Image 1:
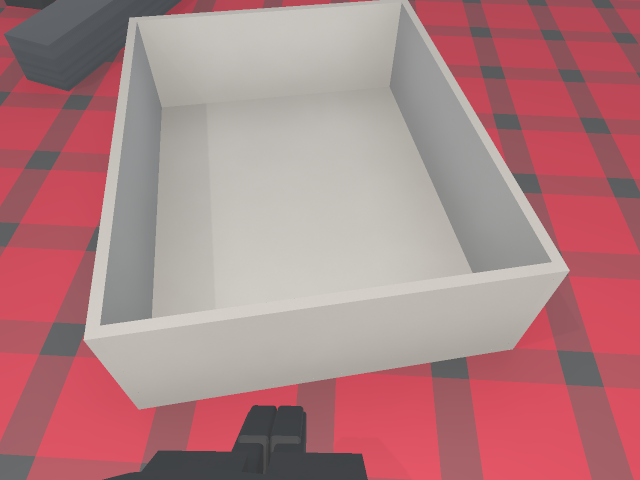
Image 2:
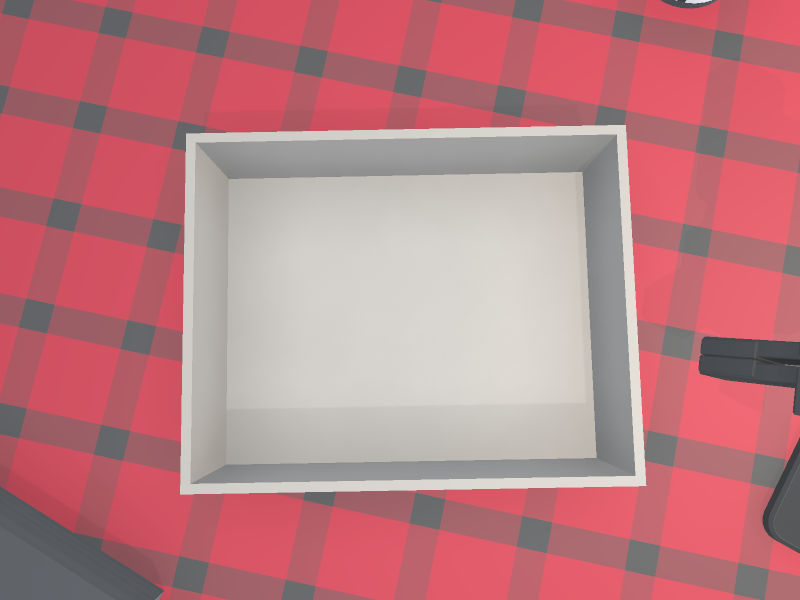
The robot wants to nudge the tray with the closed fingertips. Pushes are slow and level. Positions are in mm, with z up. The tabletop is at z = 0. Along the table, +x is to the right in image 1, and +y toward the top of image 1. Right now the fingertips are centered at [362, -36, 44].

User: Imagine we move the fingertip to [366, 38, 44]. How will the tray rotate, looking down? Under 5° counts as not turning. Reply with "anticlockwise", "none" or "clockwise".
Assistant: none

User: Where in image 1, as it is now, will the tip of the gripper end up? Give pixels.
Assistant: [299, 234]
